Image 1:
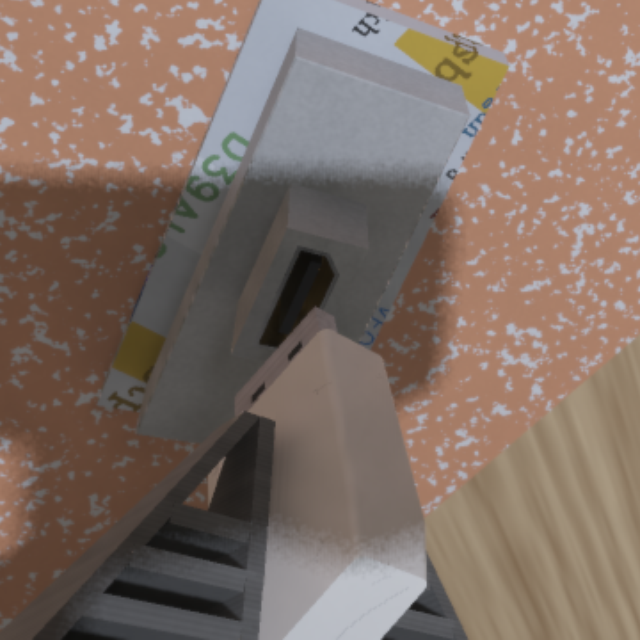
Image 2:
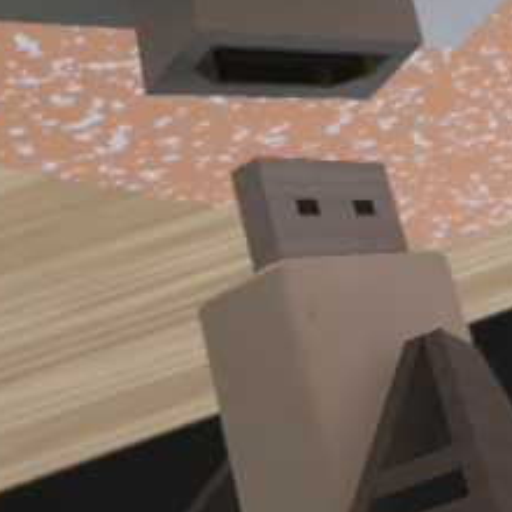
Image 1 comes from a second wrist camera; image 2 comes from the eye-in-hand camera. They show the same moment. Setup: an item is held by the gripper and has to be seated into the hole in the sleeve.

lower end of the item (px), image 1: (291, 358)
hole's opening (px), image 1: (299, 302)
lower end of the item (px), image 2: (302, 170)
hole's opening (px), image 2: (291, 67)
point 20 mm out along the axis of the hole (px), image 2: (335, 287)
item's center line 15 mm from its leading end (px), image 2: (349, 348)
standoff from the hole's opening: 9.9 mm
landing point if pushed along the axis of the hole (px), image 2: (281, 64)
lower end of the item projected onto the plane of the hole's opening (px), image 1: (293, 307)

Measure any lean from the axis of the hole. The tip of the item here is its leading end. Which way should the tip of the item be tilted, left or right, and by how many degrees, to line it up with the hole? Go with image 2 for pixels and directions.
Right, 3 degrees

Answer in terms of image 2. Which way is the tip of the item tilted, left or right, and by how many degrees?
Left, 3 degrees

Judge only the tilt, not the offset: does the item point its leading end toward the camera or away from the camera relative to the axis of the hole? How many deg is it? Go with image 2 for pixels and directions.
6° toward

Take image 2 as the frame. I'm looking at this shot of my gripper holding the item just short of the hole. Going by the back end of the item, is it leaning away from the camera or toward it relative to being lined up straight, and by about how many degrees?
Away from the camera, 6°

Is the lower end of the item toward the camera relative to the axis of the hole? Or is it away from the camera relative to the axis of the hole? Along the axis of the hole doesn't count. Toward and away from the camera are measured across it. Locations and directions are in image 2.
toward

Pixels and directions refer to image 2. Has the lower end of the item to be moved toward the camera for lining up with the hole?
no

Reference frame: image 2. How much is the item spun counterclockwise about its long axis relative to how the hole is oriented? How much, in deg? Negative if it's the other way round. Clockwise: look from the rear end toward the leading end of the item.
-18
